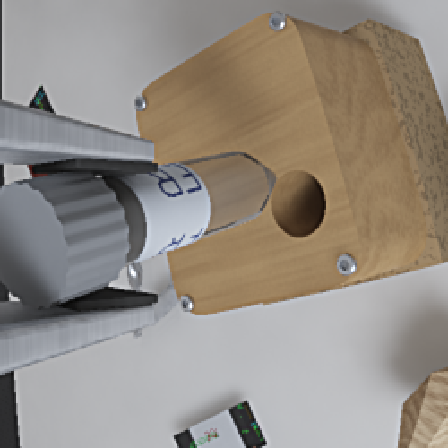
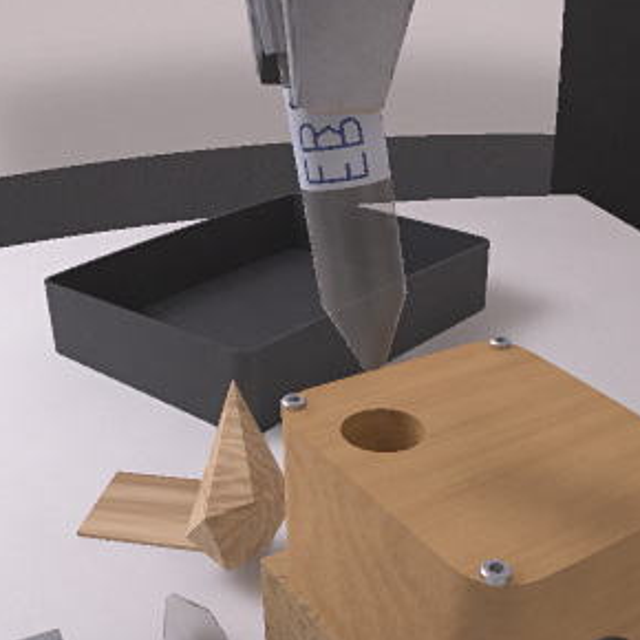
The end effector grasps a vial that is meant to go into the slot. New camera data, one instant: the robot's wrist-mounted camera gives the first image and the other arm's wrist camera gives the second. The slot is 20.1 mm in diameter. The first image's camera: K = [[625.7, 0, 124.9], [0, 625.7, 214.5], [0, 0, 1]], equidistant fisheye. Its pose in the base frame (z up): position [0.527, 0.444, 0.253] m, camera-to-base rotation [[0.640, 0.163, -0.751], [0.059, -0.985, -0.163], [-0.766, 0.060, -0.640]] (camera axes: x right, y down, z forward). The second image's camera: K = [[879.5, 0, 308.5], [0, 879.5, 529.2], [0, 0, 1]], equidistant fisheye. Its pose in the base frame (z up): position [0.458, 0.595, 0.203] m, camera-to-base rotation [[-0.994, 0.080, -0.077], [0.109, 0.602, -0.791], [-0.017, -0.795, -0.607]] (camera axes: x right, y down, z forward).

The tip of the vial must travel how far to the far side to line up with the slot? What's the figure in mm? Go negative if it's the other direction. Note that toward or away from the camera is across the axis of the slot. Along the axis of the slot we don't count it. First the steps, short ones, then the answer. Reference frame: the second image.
The second image: tip at (374, 367), slot at (383, 429)
The first image: tip at (269, 178), slot at (297, 203)
Let g be the gap along the axis, d the offset away from the second image's camera, and s the offset to the right in the second image
s ≈ -2.4 mm
In the second image it looks 13.3 mm out along the axis: 0.86 g + 0.51 d = 13.3
In the first image it looks -7.4 mm across the axis (down is positive): 0.92 d - 0.4 s = -7.4
Solving: g = 20.9 mm, d = -9.1 mm
=> 9.1

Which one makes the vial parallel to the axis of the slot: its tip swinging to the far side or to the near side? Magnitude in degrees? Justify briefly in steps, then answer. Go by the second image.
If it were straight, the vial would be seen about 63° from end-on
It's seen about 68° from end-on
Its rear end leans 68 - 63 = 5° to the far side, so its tip points to the near side
=> far side, 5 deg

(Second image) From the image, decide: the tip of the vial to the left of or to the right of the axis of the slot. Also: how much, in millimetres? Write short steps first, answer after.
Tip at (374, 367), slot at (383, 429)
Gap along the axis ≈ 20.9 mm
Pushed straight in, it lands at (372, 450)
Its miss has a component of 10.2 px left
Scale that way ≈ 4.35 px/mm
Offset = 10.2 / 4.35 = 2.3 mm
=> left, 2.3 mm

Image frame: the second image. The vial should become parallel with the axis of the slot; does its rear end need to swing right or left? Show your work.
Tip at (374, 367)
50 mm back along its center line: (338, 134)
If it were straight, that would be at (378, 135)
The difference has a component of 40.7 px left
At about 5.24 px/mm, that's 40.7 / 5.24 = 7.8 mm
Its rear end leans asin(7.8 / 50) = 9° that way, so its tip points right
=> right
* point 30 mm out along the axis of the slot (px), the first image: (233, 209)
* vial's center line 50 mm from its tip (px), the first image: (148, 211)
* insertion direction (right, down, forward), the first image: [0.77, -0.06, 0.64]
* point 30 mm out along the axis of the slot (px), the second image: (386, 311)
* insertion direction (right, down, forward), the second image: [0.02, 0.79, 0.61]
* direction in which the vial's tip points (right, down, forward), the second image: [0.17, 0.83, 0.53]
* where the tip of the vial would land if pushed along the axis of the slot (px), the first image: (311, 177)

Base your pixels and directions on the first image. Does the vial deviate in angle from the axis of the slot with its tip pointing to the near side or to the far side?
far side

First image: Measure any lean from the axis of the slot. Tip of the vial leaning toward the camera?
No
